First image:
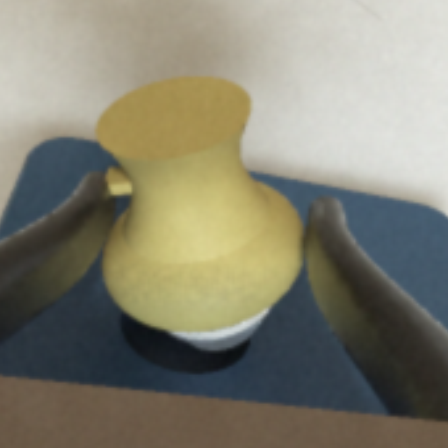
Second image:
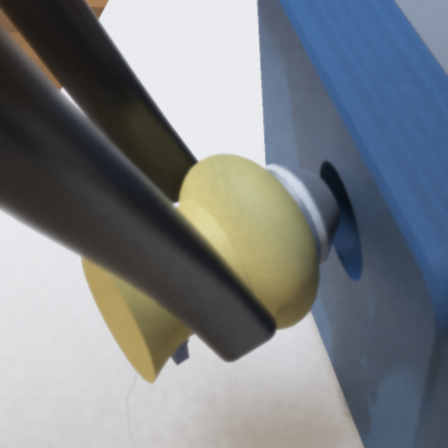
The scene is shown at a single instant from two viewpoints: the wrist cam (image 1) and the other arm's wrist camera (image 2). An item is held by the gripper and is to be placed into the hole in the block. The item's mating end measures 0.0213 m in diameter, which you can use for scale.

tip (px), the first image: (220, 324)
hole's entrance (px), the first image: (186, 327)
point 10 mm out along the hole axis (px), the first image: (195, 284)
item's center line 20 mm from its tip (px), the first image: (200, 235)
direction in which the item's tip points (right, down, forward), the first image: [0.14, 0.82, 0.55]
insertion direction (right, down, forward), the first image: [-0.20, 0.82, 0.53]
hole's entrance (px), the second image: (339, 220)
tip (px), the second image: (318, 200)
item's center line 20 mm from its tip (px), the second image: (233, 249)
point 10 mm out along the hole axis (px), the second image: (289, 234)
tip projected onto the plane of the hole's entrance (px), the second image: (329, 197)
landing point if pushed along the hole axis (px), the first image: (218, 334)
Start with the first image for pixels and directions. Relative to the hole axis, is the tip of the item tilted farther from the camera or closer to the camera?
farther
